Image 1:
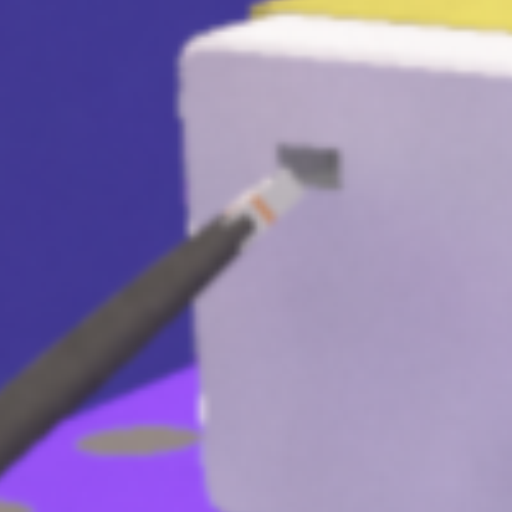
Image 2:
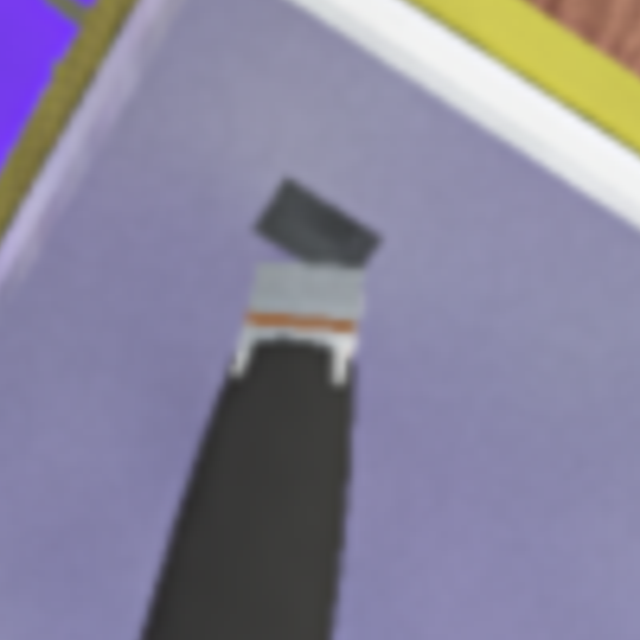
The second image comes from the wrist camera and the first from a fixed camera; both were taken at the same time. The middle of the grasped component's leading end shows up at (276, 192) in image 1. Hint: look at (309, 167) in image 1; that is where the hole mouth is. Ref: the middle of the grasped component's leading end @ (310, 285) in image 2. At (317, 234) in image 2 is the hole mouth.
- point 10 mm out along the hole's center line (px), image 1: (240, 188)
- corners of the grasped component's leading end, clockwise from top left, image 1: (246, 192), (287, 166), (307, 192), (266, 217)
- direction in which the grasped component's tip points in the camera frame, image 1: [0.41, -0.49, 0.77]
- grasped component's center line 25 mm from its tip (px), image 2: (251, 569)
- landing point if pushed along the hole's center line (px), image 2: (308, 255)
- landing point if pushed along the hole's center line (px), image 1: (312, 181)

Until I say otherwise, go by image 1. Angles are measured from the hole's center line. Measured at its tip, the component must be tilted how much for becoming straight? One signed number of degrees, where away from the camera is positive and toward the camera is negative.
+4°

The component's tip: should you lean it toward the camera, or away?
away

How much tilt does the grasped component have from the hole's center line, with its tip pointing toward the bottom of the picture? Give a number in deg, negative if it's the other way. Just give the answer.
-17

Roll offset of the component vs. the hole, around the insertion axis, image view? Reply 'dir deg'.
ccw 30

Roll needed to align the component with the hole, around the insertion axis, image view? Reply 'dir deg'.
cw 30

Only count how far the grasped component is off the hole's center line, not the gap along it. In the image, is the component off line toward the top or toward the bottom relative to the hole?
Toward the bottom

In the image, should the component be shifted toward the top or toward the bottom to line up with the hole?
Toward the top

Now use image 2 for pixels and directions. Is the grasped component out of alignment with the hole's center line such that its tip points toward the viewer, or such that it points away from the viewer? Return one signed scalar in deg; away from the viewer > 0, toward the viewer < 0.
-15
